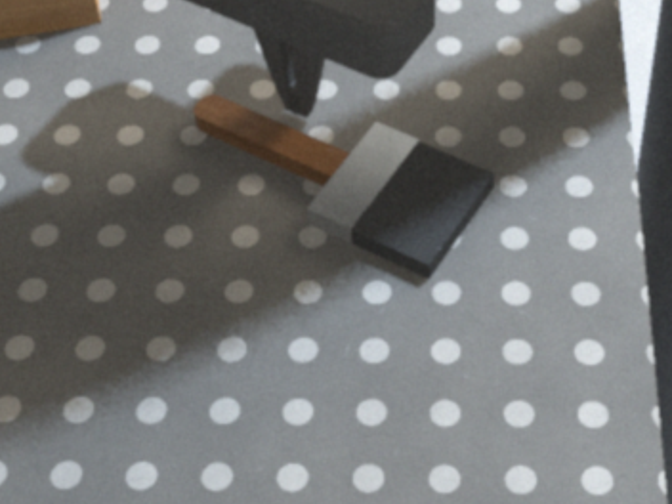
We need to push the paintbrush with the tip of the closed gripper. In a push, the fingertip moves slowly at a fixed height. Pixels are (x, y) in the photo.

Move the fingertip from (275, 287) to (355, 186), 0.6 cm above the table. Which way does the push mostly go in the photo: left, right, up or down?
up

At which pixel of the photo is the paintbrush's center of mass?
(359, 179)

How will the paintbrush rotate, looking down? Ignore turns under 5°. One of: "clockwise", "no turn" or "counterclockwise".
no turn
